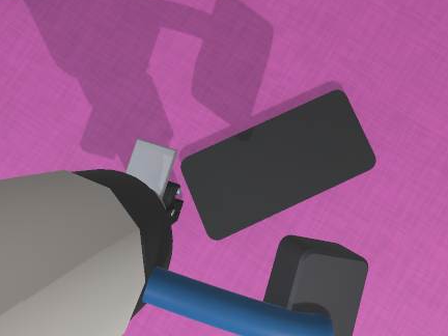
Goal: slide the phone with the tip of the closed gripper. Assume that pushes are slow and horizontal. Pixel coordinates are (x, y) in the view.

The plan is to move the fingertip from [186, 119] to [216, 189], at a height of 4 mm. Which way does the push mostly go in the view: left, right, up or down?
down

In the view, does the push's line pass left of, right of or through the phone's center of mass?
Left of it

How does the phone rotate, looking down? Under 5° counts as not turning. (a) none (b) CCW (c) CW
b
